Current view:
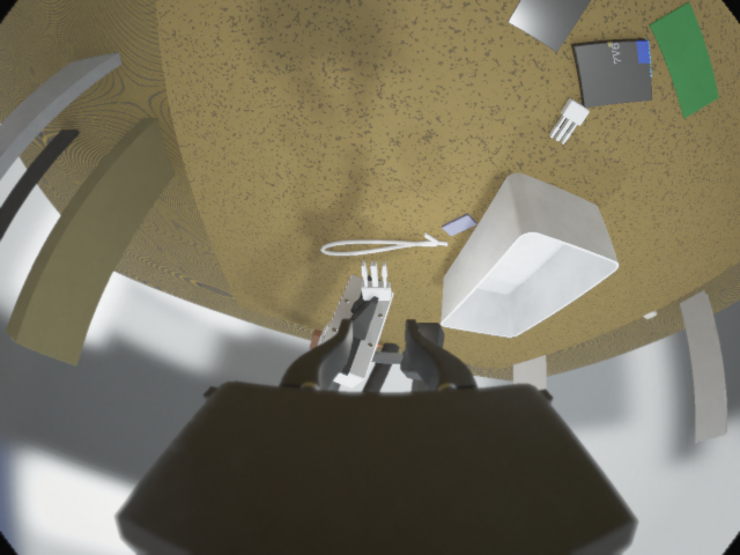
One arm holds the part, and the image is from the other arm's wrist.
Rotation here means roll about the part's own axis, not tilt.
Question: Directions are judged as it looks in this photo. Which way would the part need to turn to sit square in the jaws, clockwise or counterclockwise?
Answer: Clockwise

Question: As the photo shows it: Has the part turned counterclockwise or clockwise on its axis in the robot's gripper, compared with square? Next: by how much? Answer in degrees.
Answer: Counterclockwise, 13 degrees

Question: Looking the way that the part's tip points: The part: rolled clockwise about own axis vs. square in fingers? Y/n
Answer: Yes
